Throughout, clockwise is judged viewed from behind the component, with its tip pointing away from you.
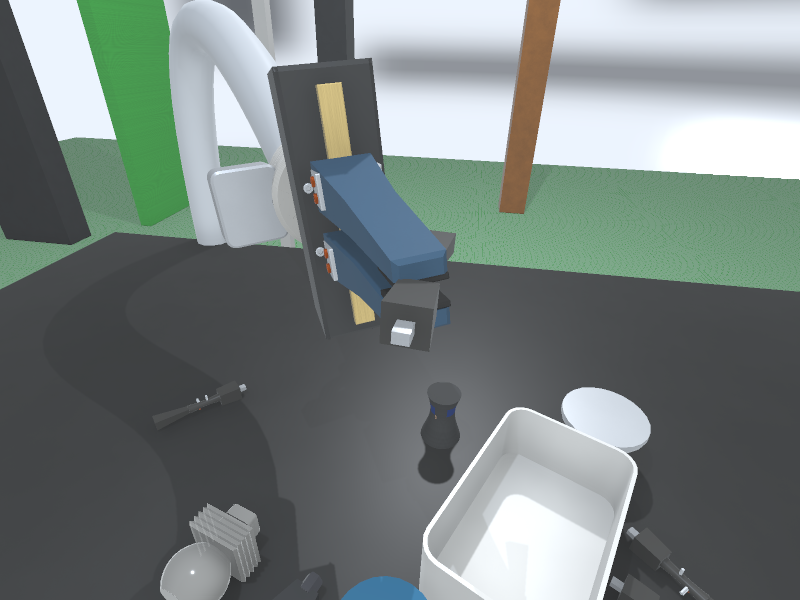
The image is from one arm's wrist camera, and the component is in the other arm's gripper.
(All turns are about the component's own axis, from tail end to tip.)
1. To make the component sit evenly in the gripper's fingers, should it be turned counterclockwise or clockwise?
clockwise
